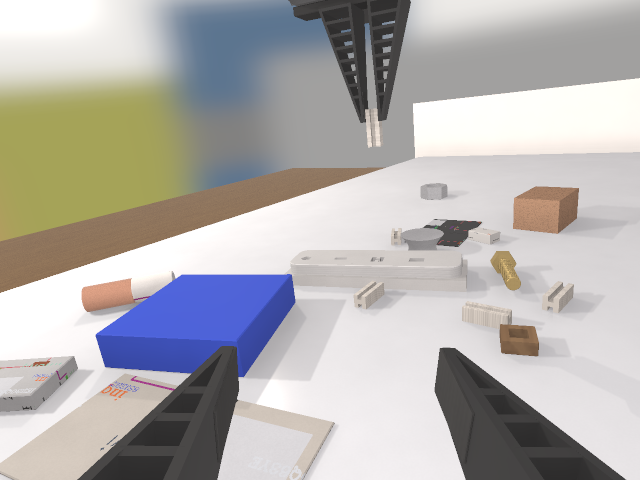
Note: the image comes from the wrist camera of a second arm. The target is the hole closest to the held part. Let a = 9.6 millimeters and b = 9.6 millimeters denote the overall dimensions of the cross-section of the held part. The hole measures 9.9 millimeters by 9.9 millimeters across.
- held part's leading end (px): (375, 146)
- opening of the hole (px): (377, 259)
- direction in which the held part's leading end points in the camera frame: [0.11, 0.95, 0.29]
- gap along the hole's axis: 88.1 mm
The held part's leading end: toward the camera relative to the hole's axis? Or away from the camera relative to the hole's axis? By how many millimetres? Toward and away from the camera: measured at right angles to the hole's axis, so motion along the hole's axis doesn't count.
Hard to tell from this view: somewhere between 0.0 mm and 10.0 mm away. I'd look again from closer, or from another side.
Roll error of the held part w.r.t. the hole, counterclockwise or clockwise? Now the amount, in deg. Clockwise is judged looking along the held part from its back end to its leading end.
Unclear from this view: somewhere between 11.0 degrees clockwise and 26.0 degrees counterclockwise. I'd look again from closer, or from another side.
